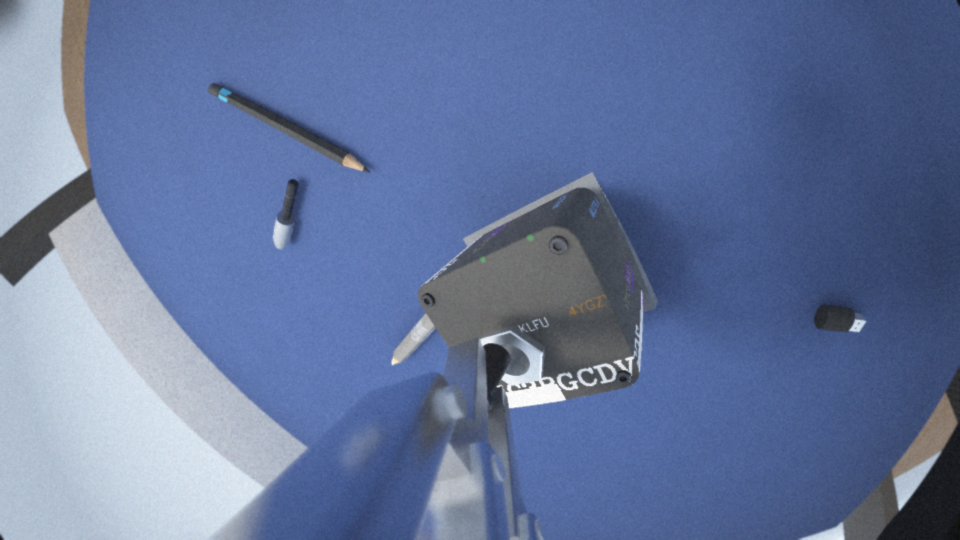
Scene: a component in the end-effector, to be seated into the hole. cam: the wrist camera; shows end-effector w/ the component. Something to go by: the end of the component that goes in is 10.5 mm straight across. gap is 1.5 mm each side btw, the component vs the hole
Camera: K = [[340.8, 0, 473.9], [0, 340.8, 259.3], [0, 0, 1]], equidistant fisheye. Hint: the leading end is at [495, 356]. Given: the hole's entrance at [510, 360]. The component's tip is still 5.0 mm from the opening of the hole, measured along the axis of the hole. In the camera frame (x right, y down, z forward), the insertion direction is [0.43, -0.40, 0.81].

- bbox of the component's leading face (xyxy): [480, 343, 511, 369]
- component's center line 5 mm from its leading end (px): [488, 366]
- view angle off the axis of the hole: 46°
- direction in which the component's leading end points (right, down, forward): [0.45, -0.39, 0.80]
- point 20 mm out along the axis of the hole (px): [485, 403]
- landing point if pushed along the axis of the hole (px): [501, 347]

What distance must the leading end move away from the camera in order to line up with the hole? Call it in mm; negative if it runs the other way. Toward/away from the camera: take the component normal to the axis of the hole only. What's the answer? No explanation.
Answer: 3.5

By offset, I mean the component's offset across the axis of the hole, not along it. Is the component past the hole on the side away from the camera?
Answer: No
